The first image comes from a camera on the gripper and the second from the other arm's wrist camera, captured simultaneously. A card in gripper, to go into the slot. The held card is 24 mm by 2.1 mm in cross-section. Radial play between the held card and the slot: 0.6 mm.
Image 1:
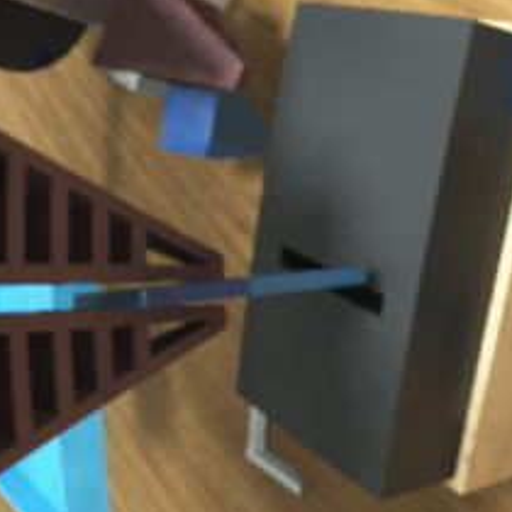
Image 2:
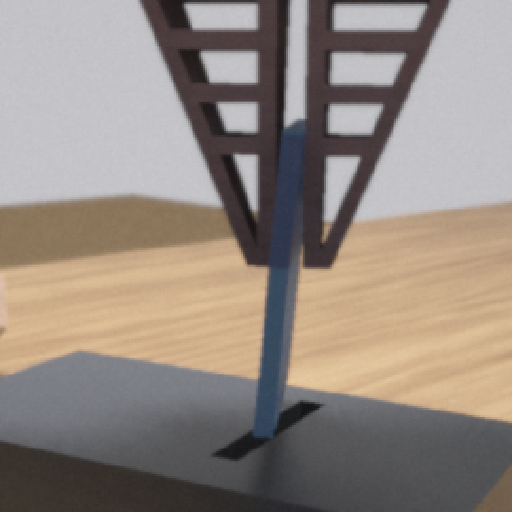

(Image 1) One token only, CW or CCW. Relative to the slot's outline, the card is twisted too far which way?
CCW
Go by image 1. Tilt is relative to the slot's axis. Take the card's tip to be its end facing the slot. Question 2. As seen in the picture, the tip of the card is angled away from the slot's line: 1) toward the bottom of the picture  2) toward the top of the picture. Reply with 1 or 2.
2
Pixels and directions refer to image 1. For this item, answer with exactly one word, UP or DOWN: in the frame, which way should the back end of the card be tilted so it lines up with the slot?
UP
